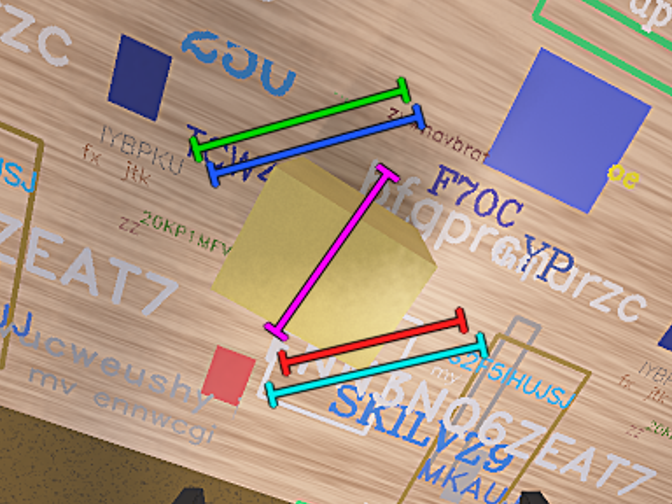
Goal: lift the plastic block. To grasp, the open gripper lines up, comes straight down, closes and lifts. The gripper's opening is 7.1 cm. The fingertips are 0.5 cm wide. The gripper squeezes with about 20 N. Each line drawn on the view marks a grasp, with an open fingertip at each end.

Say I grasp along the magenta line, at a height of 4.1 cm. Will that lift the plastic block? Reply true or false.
true
